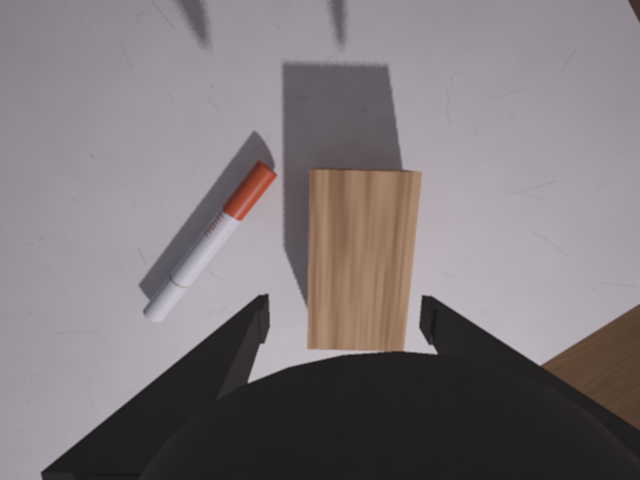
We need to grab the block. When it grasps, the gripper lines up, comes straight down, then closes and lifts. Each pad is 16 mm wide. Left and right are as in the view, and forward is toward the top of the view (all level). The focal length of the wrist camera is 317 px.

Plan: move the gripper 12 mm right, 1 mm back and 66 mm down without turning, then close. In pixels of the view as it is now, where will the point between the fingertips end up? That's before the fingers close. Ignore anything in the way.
(356, 264)

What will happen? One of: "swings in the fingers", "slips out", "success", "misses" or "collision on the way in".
success
